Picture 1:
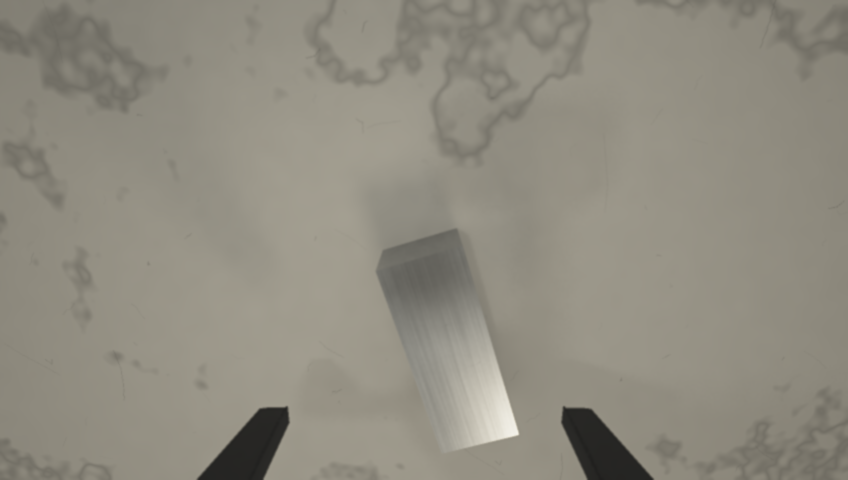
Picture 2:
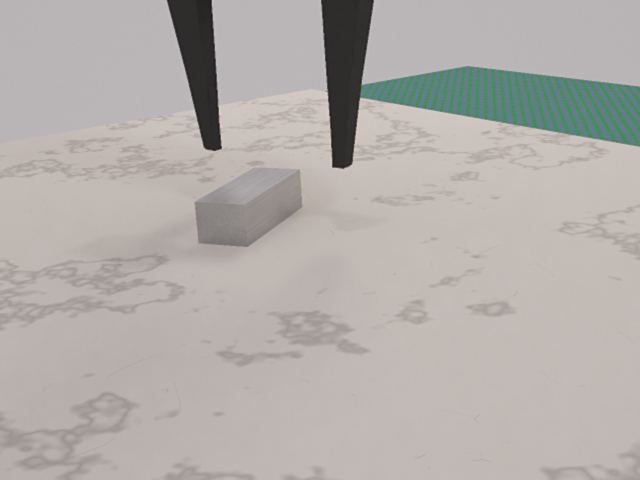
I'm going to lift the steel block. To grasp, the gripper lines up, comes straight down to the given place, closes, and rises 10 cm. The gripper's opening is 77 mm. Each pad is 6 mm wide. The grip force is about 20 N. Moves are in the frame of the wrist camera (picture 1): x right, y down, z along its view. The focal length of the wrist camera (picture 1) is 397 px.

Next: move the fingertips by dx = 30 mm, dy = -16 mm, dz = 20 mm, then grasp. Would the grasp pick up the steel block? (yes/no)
yes

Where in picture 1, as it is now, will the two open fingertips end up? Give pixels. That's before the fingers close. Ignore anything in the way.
(398, 339) and (629, 339)

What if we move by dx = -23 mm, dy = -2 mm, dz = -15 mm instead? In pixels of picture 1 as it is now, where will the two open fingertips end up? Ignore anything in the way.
(173, 432) and (488, 433)

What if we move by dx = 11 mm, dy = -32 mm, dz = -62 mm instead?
(209, 378) and (818, 379)

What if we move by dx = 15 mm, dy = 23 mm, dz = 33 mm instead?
(360, 436) and (570, 437)
